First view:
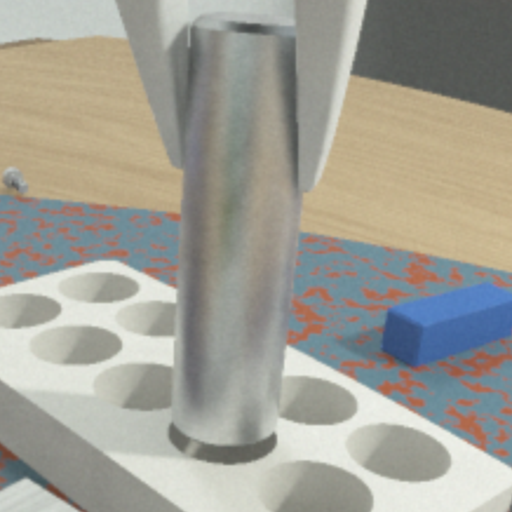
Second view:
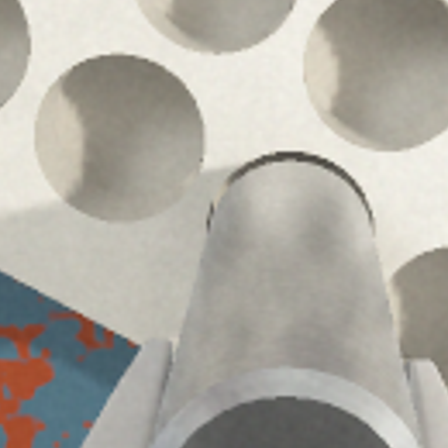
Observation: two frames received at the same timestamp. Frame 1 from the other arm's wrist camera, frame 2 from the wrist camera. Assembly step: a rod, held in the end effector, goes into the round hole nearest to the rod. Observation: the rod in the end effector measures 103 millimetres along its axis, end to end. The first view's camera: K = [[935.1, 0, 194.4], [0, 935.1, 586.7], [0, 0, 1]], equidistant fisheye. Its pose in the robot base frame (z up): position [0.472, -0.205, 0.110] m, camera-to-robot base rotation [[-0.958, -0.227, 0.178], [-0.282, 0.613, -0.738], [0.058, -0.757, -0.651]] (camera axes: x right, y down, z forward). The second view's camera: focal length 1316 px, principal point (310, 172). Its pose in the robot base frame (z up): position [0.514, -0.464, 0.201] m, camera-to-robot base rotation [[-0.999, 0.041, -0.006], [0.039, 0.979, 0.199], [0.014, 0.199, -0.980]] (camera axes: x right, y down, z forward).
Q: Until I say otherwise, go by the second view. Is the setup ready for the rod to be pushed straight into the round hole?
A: Yes. It's lined up and straight, so slide it straight in.
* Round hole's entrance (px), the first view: (222, 434)
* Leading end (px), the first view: (223, 424)
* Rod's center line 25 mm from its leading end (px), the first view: (230, 337)
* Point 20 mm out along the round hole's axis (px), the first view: (228, 366)
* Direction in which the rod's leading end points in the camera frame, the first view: [-0.05, 0.76, 0.65]
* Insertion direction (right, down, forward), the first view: [-0.06, 0.76, 0.65]
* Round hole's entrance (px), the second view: (290, 234)
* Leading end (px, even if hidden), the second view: (290, 238)
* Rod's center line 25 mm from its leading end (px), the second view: (289, 280)
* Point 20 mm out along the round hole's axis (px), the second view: (290, 265)
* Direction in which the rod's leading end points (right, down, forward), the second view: [-0.01, -0.20, 0.98]
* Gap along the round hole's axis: 3.1 mm
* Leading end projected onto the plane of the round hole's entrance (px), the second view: (290, 233)
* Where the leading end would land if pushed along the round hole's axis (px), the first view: (222, 434)
